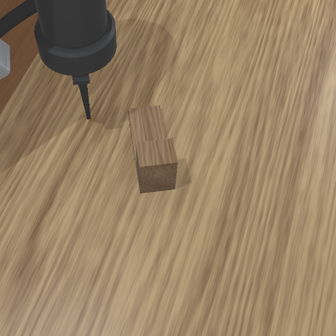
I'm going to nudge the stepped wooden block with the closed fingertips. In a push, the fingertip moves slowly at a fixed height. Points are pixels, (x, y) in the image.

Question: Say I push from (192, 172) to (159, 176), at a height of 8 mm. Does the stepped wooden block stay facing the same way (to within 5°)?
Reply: No.
